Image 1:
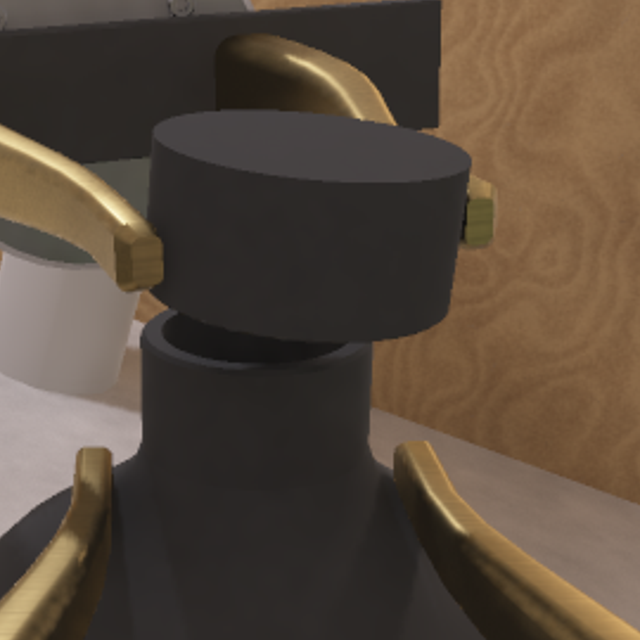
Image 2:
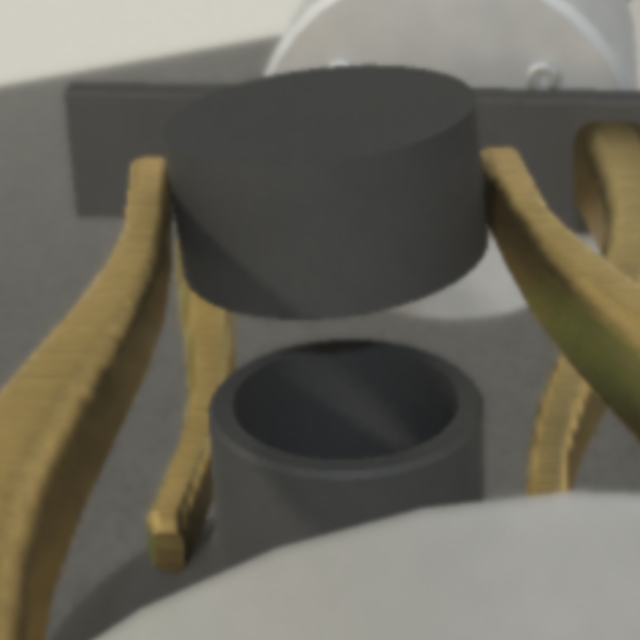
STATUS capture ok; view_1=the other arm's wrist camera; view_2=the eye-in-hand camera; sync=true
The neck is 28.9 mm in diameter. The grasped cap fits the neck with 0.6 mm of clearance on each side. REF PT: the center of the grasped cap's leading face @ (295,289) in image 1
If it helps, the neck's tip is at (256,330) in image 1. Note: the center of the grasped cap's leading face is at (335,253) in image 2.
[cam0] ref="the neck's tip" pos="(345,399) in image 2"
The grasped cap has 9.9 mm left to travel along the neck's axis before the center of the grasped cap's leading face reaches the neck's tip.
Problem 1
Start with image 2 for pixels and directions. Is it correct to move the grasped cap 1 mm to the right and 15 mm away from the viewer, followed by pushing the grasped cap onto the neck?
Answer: No. That move goes the wrong way. Tilt the grasped cap's rear end 4.4° to the right, pivoting on its leading end. Move the grasped cap 1 mm to the right and 15 mm toward the viewer. Then push it straight on.
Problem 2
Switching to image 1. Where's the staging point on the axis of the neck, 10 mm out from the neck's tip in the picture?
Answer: (257,252)
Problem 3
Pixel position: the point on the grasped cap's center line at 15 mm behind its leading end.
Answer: (309,158)
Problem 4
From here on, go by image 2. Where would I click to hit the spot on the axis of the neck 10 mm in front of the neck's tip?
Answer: (342,311)
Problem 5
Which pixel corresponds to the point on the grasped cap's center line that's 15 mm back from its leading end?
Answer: (319,125)
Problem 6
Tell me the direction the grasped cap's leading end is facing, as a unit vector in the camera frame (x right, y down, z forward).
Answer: [0.12, 0.96, 0.27]
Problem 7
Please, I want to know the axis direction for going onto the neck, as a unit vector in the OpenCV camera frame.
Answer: [0.05, 0.96, 0.29]
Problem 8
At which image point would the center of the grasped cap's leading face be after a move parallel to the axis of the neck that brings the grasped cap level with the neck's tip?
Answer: (338,334)
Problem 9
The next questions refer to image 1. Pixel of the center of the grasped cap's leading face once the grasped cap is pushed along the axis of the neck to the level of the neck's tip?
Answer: (292,372)
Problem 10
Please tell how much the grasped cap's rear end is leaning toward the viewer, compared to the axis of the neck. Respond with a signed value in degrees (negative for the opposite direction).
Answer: 0.0
